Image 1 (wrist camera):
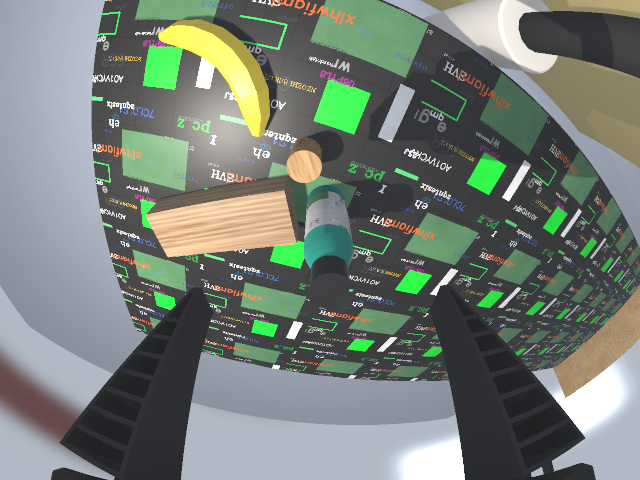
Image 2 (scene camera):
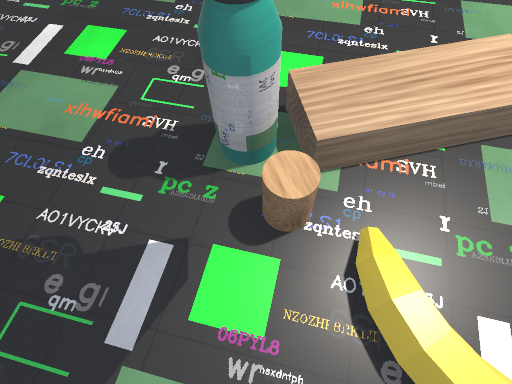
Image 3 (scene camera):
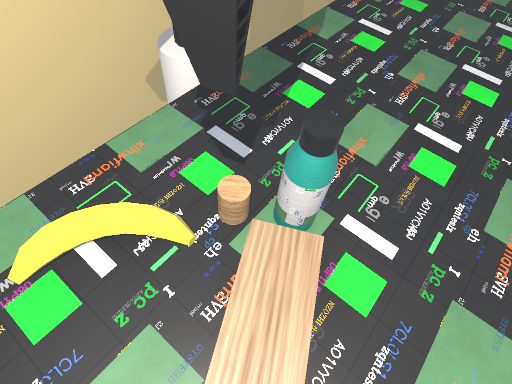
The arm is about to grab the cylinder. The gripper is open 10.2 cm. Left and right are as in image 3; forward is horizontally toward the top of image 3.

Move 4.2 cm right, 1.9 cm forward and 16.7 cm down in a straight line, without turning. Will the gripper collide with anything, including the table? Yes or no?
Yes
